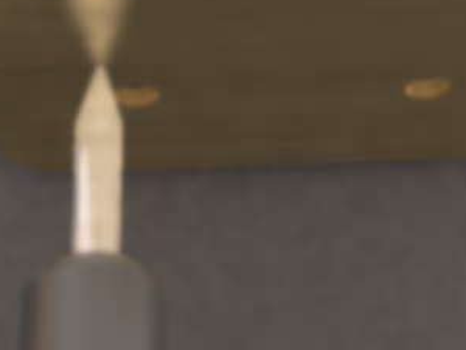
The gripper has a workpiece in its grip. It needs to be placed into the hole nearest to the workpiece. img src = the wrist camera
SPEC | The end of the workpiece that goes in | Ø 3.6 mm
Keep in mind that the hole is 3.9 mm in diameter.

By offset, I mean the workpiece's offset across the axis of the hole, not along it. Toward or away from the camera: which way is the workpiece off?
Toward the camera

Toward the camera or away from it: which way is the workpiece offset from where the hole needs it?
Toward

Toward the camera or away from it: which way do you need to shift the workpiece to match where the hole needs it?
Away

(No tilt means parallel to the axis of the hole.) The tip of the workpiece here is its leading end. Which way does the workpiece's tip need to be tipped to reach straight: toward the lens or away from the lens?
Toward the lens, by 9°.

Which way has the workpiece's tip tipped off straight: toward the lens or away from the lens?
Away from the lens, by 9°.

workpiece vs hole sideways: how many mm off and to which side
3 mm, left

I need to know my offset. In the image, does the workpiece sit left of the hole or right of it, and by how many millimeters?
Left of it, 3 mm

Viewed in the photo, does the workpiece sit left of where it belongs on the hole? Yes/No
Yes
